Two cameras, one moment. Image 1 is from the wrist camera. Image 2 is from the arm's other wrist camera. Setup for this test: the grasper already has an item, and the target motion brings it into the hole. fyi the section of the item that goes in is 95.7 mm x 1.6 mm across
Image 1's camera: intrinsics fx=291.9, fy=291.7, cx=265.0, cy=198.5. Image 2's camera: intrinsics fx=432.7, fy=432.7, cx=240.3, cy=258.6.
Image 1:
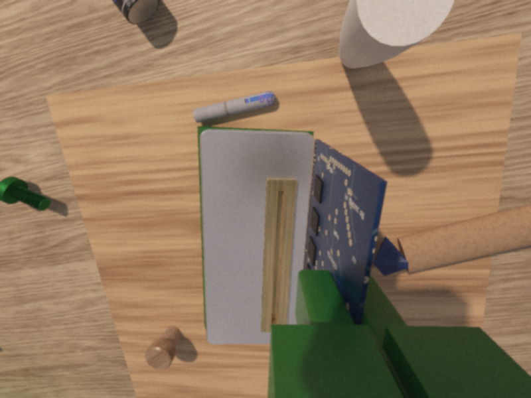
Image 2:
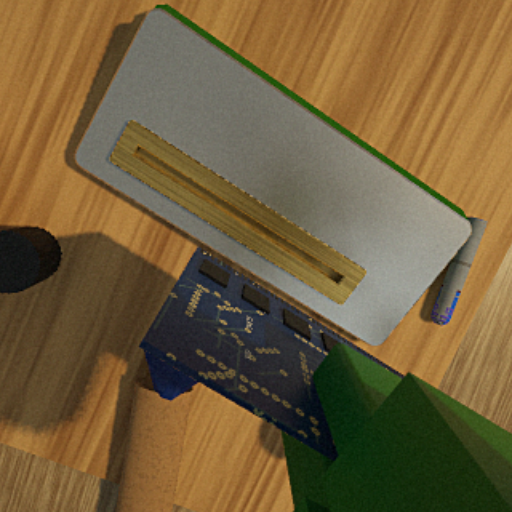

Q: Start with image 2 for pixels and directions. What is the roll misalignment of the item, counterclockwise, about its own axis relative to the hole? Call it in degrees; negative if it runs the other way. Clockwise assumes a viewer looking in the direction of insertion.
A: 0

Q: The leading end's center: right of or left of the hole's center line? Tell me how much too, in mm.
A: Right, 18.7 mm

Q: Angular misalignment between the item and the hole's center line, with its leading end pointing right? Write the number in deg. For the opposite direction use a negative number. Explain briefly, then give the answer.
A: Leading end at (320,325)
10 mm back along its center line: (324,339)
If it were straight, that would be at (326,339)
The difference has a component of 1.3 px left
At about 3.29 px/mm, that's 1.3 / 3.29 = 0.4 mm
Its back end leans asin(0.4 / 10) = 2° that way, so its leading end points right
Final answer: 2

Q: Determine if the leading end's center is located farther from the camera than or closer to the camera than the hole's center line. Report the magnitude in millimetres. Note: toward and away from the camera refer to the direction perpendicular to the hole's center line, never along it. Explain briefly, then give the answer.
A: Image 2: leading end at (320,325), hole at (242,218)
Image 1: leading end at (307,238), hole at (277,263)
Let g be the gap along the axis, d the offset away from image 2's camera, and s the offset to the right in image 2
s ≈ 18.7 mm
In image 2 it looks 33.9 mm out along the axis: 0.19 g + 0.94 d - 0.28 s = 33.9
In image 1 it looks -9.2 mm out along the axis: 0.51 g - 0.5 d - 0.7 s = -9.2
Solving: g = 40.4 mm, d = 33.5 mm
Final answer: Farther, 33.5 mm
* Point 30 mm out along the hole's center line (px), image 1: (281,290)
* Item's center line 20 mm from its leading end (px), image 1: (317,260)
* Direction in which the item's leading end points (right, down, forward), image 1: [-0.06, -0.34, 0.94]
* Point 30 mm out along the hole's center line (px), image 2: (241,234)
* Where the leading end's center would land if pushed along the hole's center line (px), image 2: (304,284)
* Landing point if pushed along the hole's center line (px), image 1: (295,209)

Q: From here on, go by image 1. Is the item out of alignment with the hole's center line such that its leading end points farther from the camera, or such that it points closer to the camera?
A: Closer

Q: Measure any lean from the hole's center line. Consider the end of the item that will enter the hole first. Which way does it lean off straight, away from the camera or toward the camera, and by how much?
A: Toward the camera, 2°
